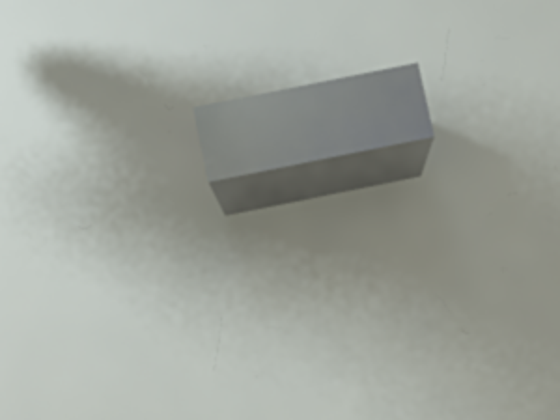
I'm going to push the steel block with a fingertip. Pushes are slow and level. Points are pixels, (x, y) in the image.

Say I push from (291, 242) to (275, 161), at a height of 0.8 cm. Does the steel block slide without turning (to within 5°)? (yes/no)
no
